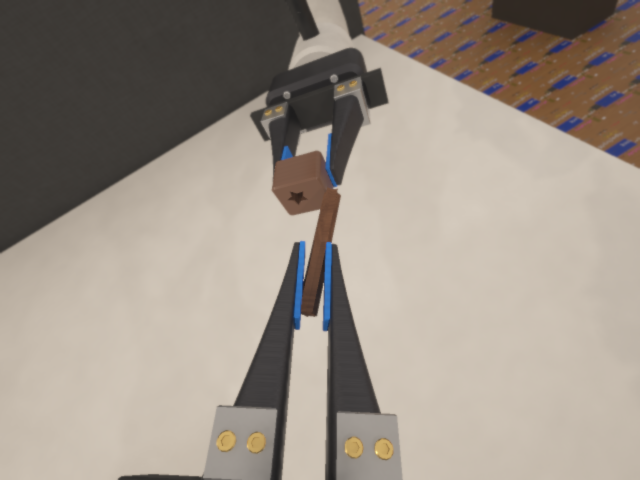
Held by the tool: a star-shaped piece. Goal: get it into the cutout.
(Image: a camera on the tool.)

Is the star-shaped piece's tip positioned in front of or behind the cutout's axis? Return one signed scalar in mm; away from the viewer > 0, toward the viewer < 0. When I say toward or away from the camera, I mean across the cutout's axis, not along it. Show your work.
Tip at (332, 191), cutout at (297, 197)
Gap along the axis ≈ 4.1 mm
Pushed straight in, it lands at (332, 185)
Its miss has a component of 14.4 px toward the viewer
Scale that way ≈ 1.4 px/mm
Offset = 14.4 / 1.4 = 10.3 mm
Answer: -10.3
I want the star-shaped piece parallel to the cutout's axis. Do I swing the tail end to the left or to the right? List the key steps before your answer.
Tip at (332, 191)
50 mm back along its center line: (311, 292)
If it were straight, that would be at (332, 289)
The difference has a component of 20.4 px to the left
At about 2.59 px/mm, that's 20.4 / 2.59 = 7.9 mm
Its tail end leans asin(7.9 / 50) = 9° that way, so its tip points to the right
Answer: Right
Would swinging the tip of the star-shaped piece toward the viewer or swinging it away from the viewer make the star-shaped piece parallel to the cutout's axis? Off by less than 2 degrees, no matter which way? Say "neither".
Away
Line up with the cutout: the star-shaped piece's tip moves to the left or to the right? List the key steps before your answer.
Tip at (332, 191), cutout at (297, 197)
Gap along the axis ≈ 4.1 mm
Pushed straight in, it lands at (332, 185)
Its miss has a component of 34.5 px to the right
Scale that way ≈ 2.05 px/mm
Offset = 34.5 / 2.05 = 16.8 mm
Answer: Left
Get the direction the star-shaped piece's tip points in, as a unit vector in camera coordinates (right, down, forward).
[0.19, -0.85, 0.49]
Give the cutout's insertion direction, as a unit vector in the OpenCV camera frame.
[0.03, -0.81, 0.58]
